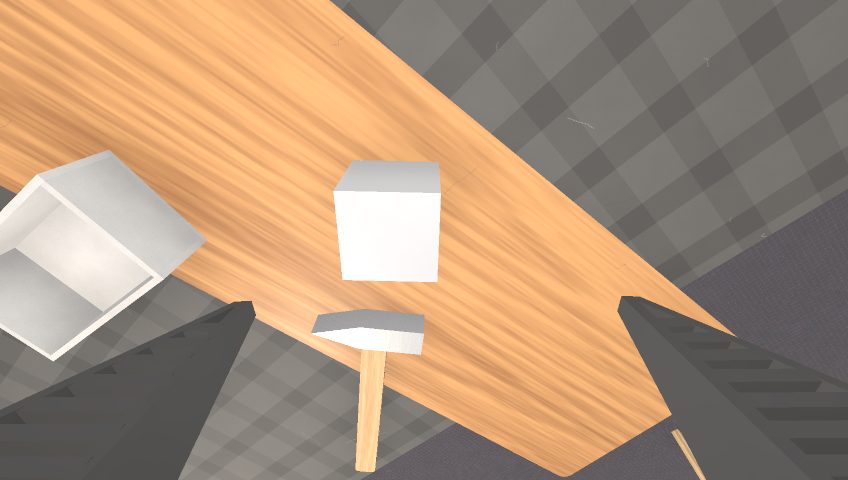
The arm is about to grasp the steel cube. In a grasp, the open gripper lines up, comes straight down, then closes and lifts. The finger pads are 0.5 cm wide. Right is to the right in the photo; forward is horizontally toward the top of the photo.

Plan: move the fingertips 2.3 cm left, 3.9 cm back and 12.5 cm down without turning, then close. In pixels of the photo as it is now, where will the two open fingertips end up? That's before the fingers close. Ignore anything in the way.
(314, 229) and (472, 227)

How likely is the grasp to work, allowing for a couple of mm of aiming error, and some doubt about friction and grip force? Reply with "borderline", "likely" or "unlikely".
likely

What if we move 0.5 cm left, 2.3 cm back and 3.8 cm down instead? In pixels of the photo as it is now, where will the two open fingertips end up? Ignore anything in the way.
(294, 292) and (544, 289)

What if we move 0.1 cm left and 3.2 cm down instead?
(289, 249) and (574, 244)

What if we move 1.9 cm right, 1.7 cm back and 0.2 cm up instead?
(331, 358) and (675, 355)

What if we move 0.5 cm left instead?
(236, 308) and (601, 303)

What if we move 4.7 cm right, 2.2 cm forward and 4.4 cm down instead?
(429, 178) and (716, 172)

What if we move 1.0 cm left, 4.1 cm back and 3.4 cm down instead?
(285, 334) and (528, 332)

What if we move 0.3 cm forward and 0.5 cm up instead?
(243, 311) and (631, 307)
